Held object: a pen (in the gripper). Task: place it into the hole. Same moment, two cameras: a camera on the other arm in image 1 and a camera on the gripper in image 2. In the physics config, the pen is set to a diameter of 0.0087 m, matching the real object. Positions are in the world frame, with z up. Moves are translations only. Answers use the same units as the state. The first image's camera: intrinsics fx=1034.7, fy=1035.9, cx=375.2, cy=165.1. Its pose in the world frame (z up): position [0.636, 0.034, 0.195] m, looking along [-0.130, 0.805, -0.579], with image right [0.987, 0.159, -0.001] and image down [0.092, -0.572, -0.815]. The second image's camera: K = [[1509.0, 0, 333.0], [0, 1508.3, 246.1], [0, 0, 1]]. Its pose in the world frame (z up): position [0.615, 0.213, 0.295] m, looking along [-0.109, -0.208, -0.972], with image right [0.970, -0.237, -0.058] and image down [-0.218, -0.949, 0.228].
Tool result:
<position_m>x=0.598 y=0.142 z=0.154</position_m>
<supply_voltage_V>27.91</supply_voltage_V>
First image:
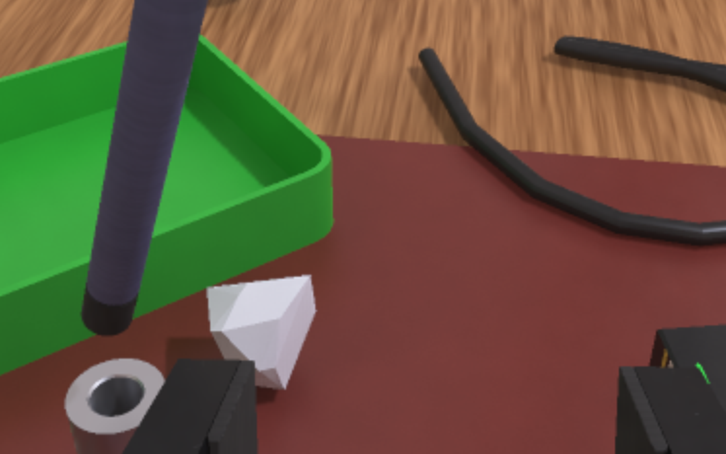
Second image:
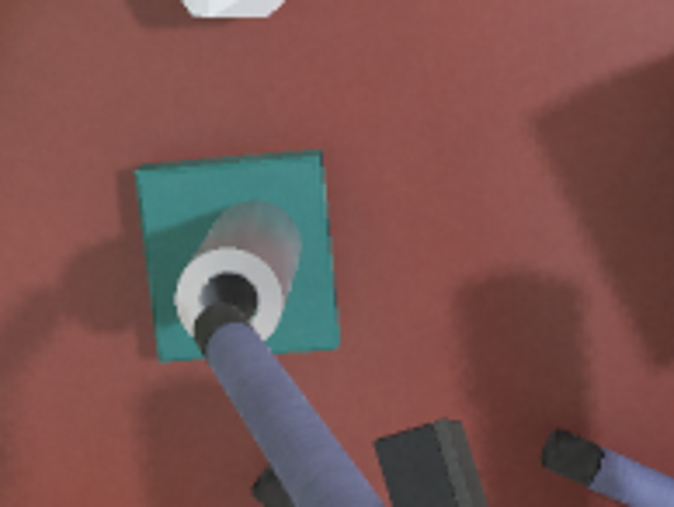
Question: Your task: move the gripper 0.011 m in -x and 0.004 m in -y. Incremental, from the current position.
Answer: x=-0.011 y=-0.004 z=0.000
